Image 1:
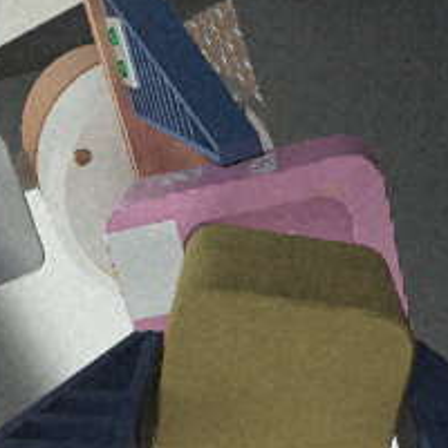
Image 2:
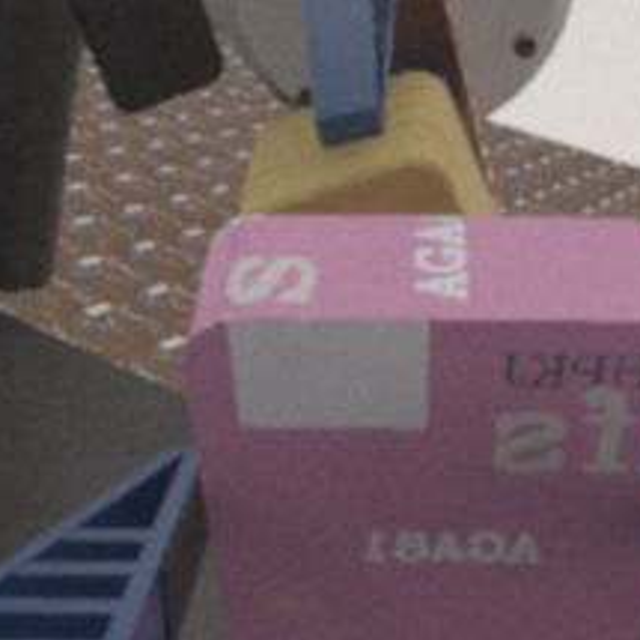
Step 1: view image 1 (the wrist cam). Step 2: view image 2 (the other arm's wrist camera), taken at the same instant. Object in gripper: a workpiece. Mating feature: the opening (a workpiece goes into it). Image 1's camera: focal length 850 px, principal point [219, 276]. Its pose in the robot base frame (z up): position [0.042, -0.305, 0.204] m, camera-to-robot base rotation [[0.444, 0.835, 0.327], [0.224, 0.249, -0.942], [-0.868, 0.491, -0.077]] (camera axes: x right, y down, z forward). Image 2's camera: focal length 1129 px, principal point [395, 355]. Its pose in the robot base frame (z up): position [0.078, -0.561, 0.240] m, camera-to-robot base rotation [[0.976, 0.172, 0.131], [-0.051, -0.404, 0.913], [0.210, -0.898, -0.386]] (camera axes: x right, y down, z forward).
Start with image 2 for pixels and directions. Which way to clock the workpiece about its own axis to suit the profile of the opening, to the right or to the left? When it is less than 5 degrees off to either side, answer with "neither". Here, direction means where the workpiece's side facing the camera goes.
Right

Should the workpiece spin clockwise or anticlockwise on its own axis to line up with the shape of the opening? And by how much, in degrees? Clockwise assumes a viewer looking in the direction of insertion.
22 degrees anticlockwise

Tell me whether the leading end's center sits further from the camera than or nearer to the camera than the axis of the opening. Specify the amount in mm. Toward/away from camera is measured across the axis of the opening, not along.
0.4 mm further

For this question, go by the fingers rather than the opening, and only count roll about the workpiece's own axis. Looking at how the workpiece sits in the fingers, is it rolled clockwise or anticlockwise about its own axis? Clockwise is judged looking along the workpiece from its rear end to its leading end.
Clockwise

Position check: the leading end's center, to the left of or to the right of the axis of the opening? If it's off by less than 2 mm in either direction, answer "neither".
Left

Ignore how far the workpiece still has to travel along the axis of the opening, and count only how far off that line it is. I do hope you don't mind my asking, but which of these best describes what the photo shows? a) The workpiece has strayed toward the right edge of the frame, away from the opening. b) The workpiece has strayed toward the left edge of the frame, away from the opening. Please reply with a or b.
b

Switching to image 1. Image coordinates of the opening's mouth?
[279, 287]

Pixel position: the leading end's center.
[275, 325]

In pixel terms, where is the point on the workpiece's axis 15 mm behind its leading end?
[277, 375]

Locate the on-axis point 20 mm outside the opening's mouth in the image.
[281, 336]

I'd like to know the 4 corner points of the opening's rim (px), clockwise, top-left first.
[175, 227], [347, 189], [378, 344], [217, 375]

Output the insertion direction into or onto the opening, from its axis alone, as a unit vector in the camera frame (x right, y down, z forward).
[0.05, -0.39, 0.92]

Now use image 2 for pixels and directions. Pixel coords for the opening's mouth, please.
[416, 424]

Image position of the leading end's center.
[372, 277]

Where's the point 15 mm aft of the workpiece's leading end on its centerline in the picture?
[375, 213]

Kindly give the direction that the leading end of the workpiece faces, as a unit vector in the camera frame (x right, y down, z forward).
[-0.01, 0.66, -0.75]

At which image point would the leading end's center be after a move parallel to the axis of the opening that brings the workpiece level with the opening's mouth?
[365, 425]

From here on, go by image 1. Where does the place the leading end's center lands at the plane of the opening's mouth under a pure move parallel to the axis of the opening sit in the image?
[273, 257]
